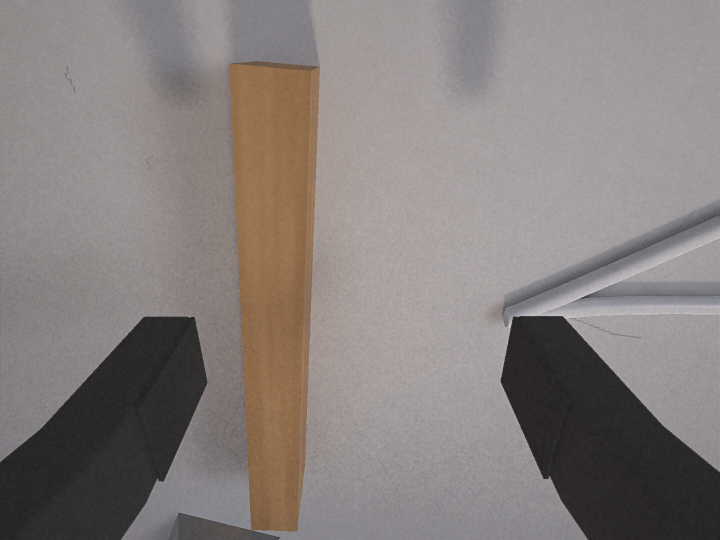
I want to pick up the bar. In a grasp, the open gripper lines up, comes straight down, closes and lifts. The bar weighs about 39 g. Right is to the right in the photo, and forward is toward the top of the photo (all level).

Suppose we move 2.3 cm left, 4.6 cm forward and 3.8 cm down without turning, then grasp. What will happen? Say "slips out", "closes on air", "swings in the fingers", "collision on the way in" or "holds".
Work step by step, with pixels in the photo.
Open fingertips: (120, 93) and (386, 94)
Their height above the table: 1.3 cm
Way in: clear.
The fingers overlap it by 1.4 cm from their tips.
Width at the pads: 1.6 cm
Once gripped, the pads press on it head-on.
Weight: about 39 g
Center of mass: (280, 334), 6.8 cm horizontally from the middle of where it's gripped
The pads can hold that.
Answer: holds

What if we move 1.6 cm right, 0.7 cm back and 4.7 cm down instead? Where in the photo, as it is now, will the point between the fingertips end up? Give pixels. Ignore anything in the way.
(407, 275)

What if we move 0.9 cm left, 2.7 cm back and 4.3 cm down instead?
(325, 336)
